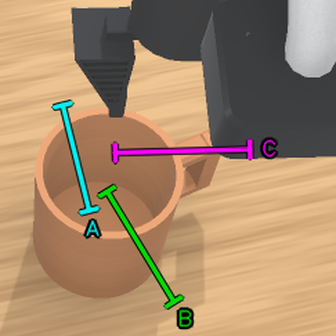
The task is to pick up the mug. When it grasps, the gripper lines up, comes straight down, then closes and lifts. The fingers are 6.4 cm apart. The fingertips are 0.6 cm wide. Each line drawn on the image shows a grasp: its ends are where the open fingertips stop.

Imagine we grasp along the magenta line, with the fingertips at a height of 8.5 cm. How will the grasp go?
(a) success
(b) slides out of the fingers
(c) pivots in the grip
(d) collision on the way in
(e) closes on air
e
